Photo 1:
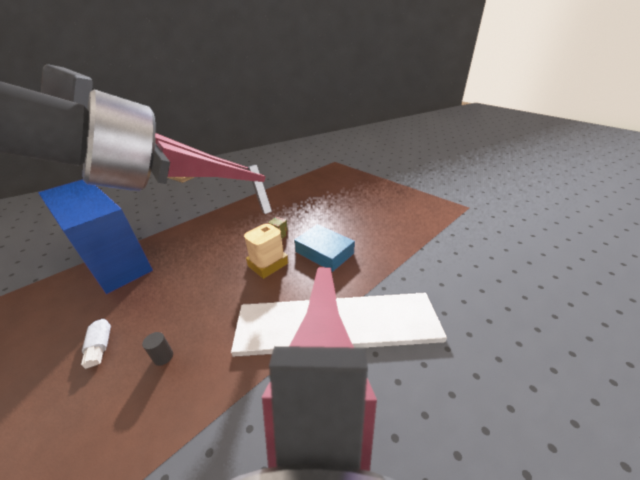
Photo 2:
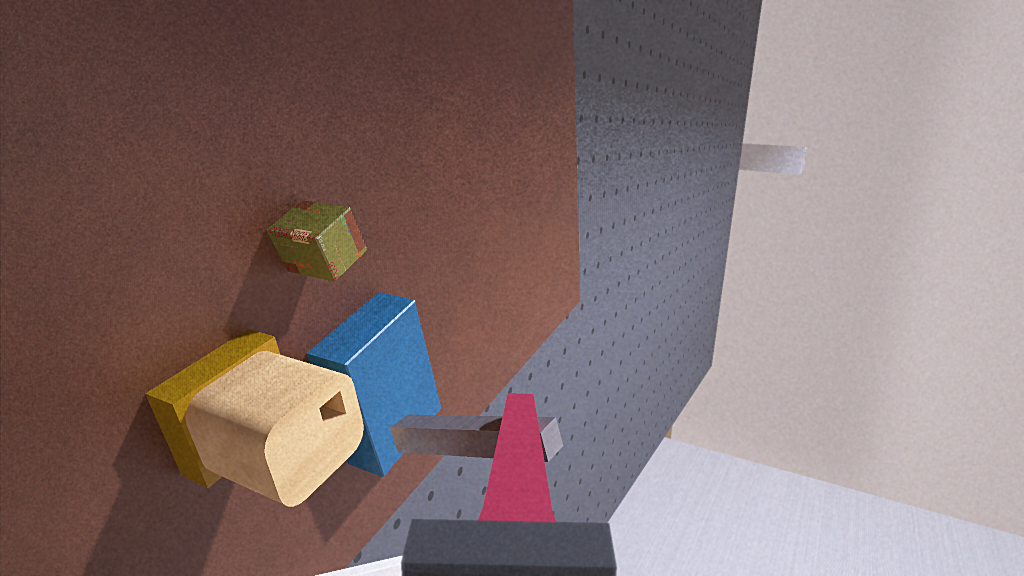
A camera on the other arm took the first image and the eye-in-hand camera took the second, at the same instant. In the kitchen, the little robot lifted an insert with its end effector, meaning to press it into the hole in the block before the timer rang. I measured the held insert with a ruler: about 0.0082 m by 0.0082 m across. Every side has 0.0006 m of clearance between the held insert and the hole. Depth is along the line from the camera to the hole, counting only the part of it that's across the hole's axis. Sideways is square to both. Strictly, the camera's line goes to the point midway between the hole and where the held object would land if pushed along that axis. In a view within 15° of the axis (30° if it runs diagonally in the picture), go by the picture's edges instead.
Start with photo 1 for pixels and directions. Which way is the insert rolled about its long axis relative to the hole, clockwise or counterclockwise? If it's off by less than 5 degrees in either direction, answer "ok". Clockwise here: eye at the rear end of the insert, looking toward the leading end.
Clockwise
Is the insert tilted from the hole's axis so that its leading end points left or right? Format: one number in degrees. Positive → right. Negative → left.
8
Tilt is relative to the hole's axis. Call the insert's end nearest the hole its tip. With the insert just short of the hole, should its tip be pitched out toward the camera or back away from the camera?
Back away from the camera
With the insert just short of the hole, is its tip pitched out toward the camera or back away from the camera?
Out toward the camera
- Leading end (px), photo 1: [266, 211]
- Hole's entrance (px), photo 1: [265, 229]
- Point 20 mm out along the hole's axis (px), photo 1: [262, 214]
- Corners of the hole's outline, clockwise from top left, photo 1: [260, 229], [266, 226], [271, 229], [264, 232]
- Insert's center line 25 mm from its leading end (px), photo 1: [260, 191]
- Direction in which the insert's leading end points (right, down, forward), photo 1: [0.23, 0.89, 0.39]
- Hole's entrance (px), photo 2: [333, 411]
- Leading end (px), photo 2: [402, 433]
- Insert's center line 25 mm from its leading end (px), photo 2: [467, 435]
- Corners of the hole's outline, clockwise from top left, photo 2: [319, 408], [340, 390], [346, 413], [325, 431]
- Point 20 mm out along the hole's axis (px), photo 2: [383, 428]
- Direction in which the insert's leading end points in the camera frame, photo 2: [-0.82, 0.10, 0.57]
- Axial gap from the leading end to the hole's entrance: 2.4 cm
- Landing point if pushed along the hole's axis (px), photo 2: [343, 412]
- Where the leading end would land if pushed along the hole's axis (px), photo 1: [269, 229]
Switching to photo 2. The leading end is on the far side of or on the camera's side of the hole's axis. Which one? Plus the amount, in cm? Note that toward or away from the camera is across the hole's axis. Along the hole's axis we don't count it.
0.5 cm to the far side
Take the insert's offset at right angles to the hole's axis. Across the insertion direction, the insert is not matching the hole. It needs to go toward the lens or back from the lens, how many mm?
Toward the lens, 5 mm.
